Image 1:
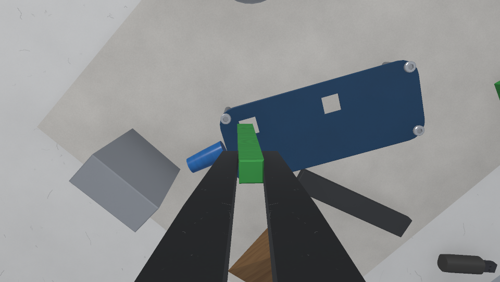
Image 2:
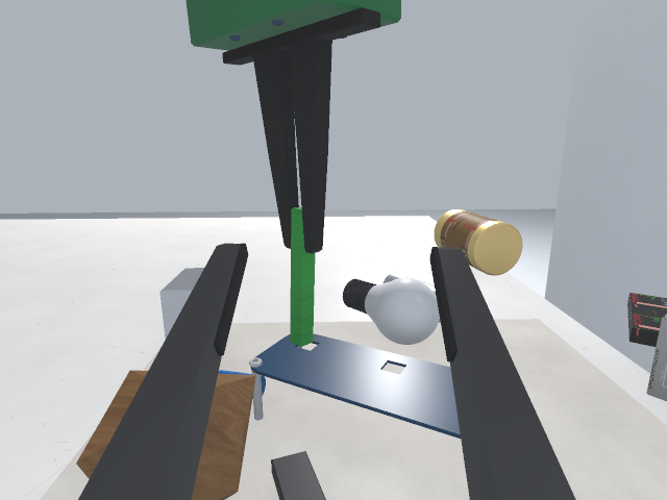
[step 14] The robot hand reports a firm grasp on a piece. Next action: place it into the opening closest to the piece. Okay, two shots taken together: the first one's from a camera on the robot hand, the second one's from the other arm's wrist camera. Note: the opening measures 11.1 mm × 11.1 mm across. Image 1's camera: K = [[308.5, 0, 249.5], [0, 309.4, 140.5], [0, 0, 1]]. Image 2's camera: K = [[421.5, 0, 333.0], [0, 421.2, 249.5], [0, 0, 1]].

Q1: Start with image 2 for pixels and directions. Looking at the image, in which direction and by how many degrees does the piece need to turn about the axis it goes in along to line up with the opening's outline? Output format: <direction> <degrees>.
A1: counterclockwise 16

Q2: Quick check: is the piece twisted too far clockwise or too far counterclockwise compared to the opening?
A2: clockwise

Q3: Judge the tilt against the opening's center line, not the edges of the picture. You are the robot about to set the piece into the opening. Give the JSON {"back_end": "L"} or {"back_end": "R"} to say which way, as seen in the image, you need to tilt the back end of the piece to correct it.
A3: {"back_end": "L"}

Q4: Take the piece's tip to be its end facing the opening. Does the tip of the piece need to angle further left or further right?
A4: Further right

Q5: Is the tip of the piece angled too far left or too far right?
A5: Too far left

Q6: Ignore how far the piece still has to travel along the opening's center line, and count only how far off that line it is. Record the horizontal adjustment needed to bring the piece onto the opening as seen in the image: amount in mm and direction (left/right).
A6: 3.5 mm right

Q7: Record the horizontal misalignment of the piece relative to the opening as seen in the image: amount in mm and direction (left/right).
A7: 3.5 mm left

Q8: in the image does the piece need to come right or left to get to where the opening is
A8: right
